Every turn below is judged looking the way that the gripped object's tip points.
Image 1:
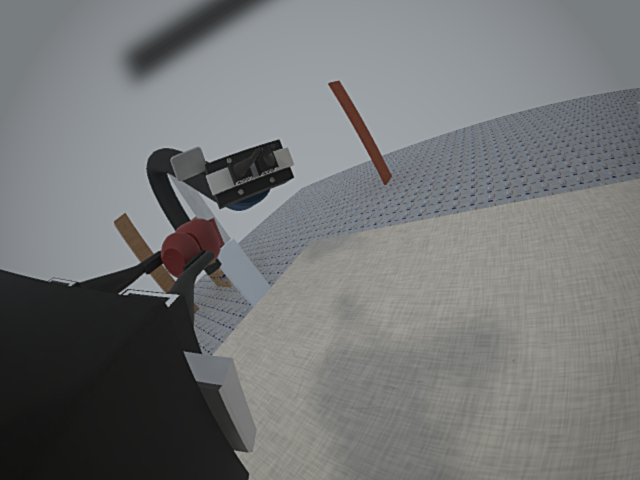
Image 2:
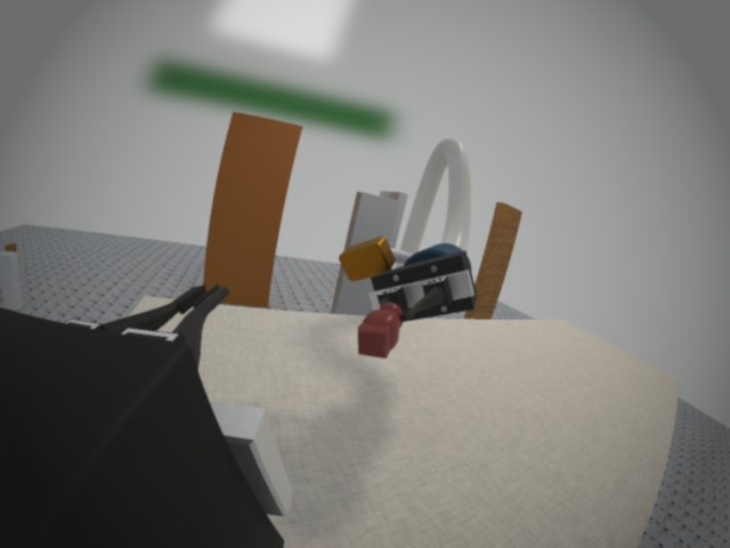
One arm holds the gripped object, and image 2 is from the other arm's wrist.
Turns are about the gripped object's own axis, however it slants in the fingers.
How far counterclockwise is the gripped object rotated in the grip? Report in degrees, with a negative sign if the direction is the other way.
18.5
